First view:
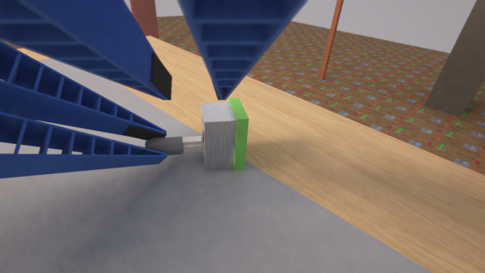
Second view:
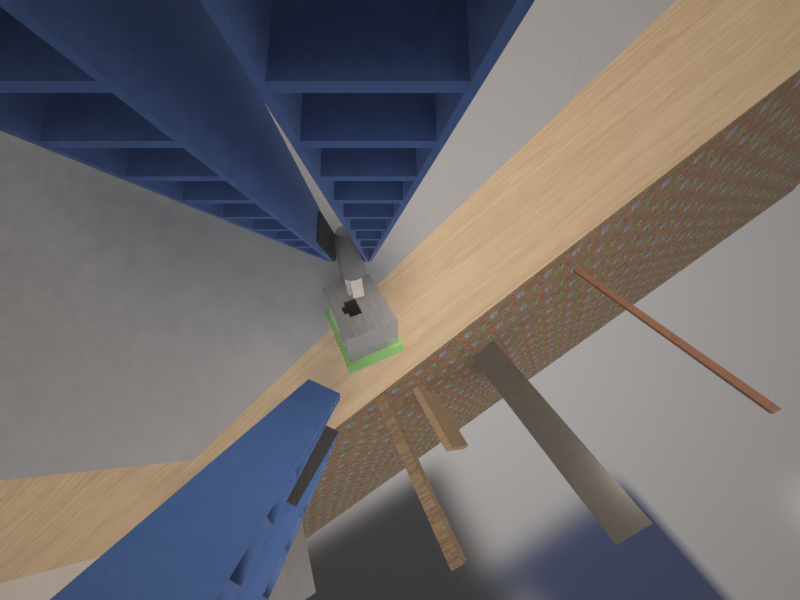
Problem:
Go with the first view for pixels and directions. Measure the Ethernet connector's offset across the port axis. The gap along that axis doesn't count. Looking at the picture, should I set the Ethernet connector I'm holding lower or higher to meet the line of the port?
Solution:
higher
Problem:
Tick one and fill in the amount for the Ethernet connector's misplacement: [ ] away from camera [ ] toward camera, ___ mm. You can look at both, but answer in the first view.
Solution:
Away from camera, 11.5 mm
